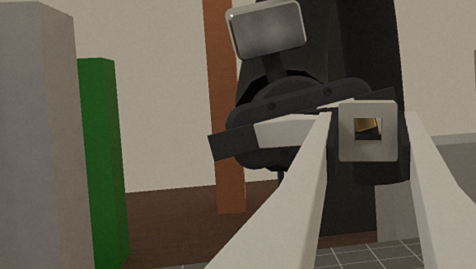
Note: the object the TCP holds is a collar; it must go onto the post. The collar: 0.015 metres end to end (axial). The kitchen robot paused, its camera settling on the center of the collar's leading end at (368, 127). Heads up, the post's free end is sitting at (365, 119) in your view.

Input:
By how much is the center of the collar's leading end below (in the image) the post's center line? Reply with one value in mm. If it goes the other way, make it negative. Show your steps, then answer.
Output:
Leading end at (368, 127), post at (365, 119)
Gap along the axis ≈ 5.5 mm
Pushed straight on, it lands at (363, 126)
Its miss has a component of 7.3 px down in the image
Scale that way ≈ 2.82 px/mm
Offset = 7.3 / 2.82 = 2.6 mm
Final answer: 2.6

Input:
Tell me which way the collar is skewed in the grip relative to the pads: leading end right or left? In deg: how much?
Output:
0°

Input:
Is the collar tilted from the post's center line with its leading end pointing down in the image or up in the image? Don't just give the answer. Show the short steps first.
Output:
Leading end at (368, 127)
10 mm back along its center line: (368, 130)
If it were straight, that would be at (376, 127)
The difference has a component of 2.9 px down in the image
At about 3.06 px/mm, that's 2.9 / 3.06 = 0.9 mm
Its tail end leans asin(0.9 / 10) = 5° that way, so its leading end points up in the image
Final answer: up

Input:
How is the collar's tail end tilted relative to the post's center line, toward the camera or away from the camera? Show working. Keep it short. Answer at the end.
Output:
Leading end at (368, 127)
10 mm back along its center line: (368, 130)
If it were straight, that would be at (376, 127)
The difference has a component of 7.9 px toward the camera
At about 2.93 px/mm, that's 7.9 / 2.93 = 2.7 mm
Its tail end leans asin(2.7 / 10) = 16° that way, so its leading end points away from the camera
Final answer: toward

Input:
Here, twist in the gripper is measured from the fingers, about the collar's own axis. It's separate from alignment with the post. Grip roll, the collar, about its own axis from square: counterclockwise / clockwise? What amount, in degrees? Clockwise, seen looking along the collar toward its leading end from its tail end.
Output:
0°

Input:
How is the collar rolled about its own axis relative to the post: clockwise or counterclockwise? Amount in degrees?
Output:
clockwise, 14°
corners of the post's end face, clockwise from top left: (355, 113), (371, 109), (375, 125), (359, 130)
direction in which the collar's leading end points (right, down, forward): [0.02, -0.08, 1.00]
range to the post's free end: 19.4 cm
